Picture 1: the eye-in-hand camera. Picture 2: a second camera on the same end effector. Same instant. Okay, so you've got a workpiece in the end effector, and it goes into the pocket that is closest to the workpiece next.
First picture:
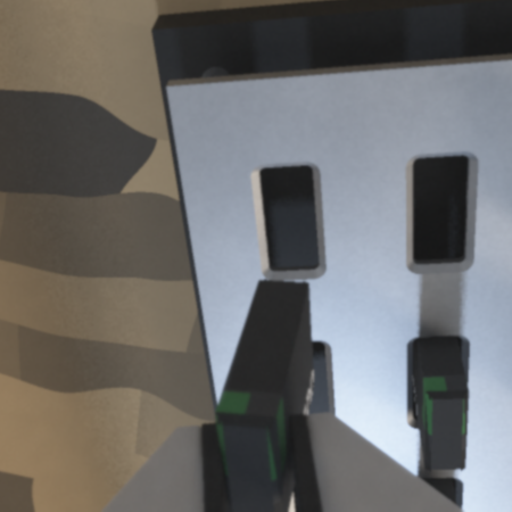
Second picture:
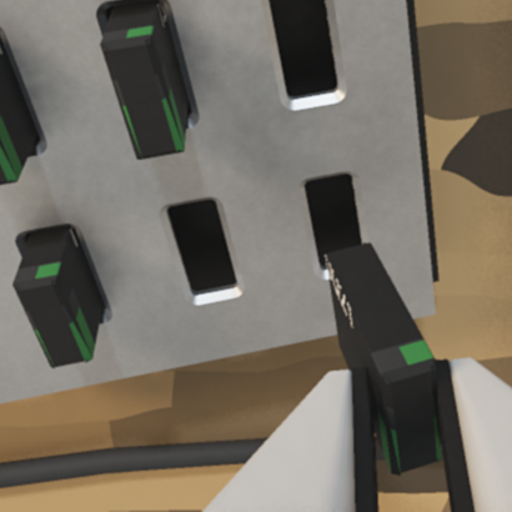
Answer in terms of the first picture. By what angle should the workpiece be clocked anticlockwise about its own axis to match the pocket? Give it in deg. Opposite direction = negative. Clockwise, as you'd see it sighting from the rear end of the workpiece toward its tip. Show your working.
Across its tip, its midline runs from (266, 328) to (309, 331)
Matched to the pocket, that would run from (266, 329) to (309, 331)
So it's rolled about 1° clockwise
Answer: 1

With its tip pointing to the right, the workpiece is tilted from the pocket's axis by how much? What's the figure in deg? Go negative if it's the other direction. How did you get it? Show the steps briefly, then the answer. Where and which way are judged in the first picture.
Tip at (288, 330)
20 mm back along its center line: (262, 430)
If it were straight, that would be at (284, 431)
The difference has a component of 21.7 px to the left
At about 8.17 px/mm, that's 21.7 / 8.17 = 2.7 mm
Its rear end leans asin(2.7 / 20) = 8° that way, so its tip points to the right
Answer: 8

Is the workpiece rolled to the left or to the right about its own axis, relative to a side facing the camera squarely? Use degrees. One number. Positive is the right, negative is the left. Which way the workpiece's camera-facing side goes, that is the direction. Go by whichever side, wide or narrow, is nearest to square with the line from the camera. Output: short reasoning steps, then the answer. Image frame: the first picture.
Across its tip, its midline runs from (266, 328) to (309, 331)
Square to the camera, that would run from (267, 324) to (309, 335)
So it's rolled about 14° to the left
Answer: -14

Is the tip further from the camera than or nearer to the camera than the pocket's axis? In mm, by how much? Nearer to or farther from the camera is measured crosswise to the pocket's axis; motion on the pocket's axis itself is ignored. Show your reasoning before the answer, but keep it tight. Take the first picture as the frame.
The first picture: tip at (288, 330), pocket at (289, 224)
The second picture: tip at (353, 292), pocket at (336, 227)
Let g be the gap along the axis, d the offset away from the first picture's camera, and s the offset to the right in the first picture
s ≈ 0.4 mm
In the first picture it looks 15.1 mm out along the axis: 0.51 g + 0.86 d = 15.1
In the second picture it looks 10.4 mm out along the axis: 0.56 g - 0.82 d - 0.13 s = 10.4
Solving: g = 23.8 mm, d = 3.5 mm
Answer: Further, 3.5 mm

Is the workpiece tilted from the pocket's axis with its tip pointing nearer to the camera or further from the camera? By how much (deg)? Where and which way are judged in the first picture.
0°
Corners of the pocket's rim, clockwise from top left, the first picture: (257, 171), (312, 167), (319, 273), (268, 275)
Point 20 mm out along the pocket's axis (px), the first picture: (286, 295)
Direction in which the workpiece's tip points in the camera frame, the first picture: [0.21, -0.53, 0.82]
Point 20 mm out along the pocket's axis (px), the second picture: (352, 294)
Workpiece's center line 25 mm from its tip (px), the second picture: (407, 407)
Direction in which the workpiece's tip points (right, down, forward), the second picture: [-0.30, -0.49, 0.82]
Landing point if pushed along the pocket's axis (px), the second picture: (333, 211)
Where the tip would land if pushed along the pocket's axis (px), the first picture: (291, 241)

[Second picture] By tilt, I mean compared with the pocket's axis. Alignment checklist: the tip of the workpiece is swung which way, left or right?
left

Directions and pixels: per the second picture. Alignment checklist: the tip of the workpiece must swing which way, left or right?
right
